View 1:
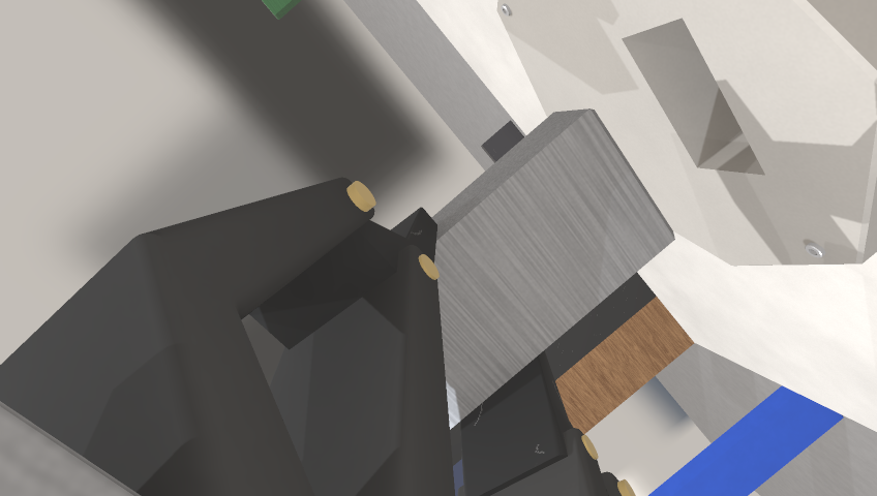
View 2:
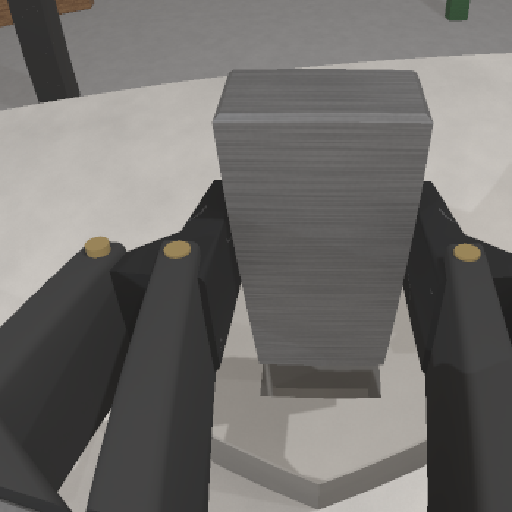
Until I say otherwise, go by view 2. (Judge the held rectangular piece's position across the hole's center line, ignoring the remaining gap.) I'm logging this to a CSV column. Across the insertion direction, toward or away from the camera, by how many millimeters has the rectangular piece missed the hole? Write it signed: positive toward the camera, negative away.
1.8
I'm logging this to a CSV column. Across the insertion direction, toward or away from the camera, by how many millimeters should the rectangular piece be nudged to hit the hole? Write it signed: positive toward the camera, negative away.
-1.8
